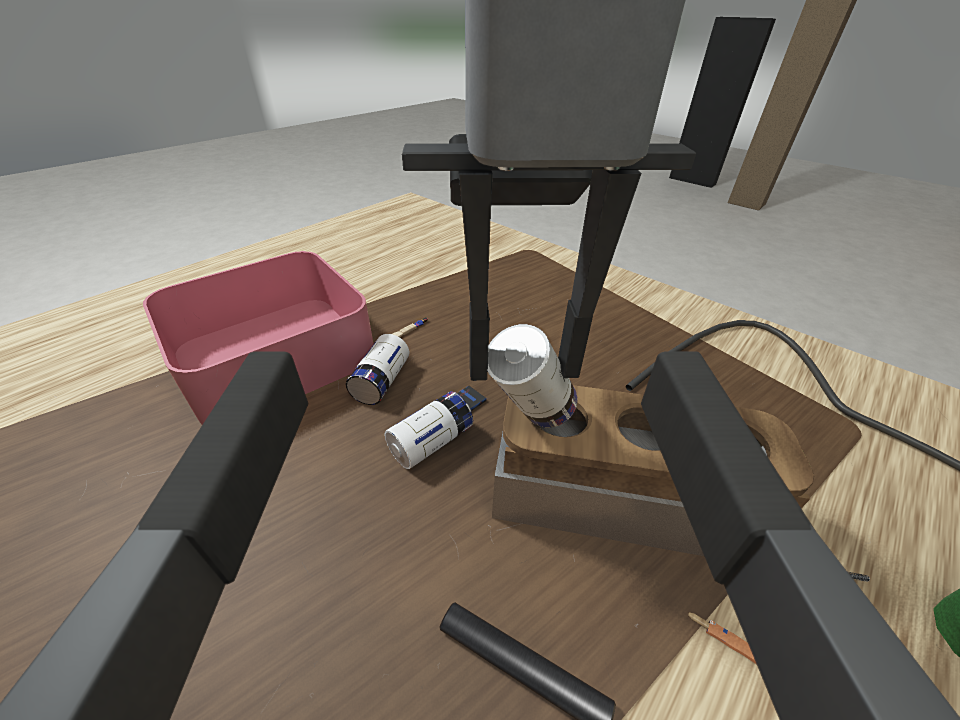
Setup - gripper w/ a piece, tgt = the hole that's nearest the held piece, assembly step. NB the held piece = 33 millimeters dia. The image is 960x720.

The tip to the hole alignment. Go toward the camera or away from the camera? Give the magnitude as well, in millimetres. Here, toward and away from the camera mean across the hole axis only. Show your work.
Tip at [549, 401], hole at [560, 413]
Gap along the axis ≈ 11.1 mm
Pushed straight in, it lands at [547, 414]
Its miss has a component of 3.7 px toward the camera
Scale that way ≈ 1.18 px/mm
Offset = 3.7 / 1.18 = 3.1 mm
Answer: away, 3.1 mm
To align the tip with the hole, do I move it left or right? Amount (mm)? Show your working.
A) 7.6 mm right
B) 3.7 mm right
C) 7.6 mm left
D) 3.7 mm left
Tip at [549, 401], hole at [560, 413]
Gap along the axis ≈ 11.1 mm
Pushed straight in, it lands at [547, 414]
Its miss has a component of 12.7 px left
Scale that way ≈ 1.67 px/mm
Offset = 12.7 / 1.67 = 7.6 mm
Answer: A
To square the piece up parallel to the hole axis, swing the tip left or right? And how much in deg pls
left, 18 degrees
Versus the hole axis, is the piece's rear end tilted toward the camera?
yes
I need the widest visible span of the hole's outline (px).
57 px
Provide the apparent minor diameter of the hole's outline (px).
40 px
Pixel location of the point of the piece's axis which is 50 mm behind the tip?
[523, 363]
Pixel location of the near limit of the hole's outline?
[557, 433]
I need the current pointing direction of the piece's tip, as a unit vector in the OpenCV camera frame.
[0.40, 0.46, 0.79]
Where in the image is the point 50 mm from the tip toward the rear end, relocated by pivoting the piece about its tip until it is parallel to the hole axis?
[561, 333]
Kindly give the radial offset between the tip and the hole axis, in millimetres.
8.3 mm
